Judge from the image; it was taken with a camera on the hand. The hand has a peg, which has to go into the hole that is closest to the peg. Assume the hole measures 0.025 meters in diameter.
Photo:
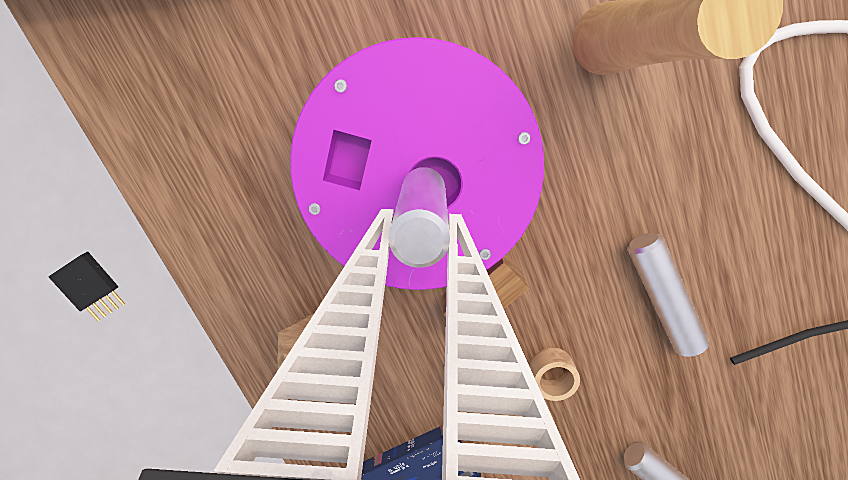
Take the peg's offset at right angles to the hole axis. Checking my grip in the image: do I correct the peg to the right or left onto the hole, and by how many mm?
Right, 4.9 mm
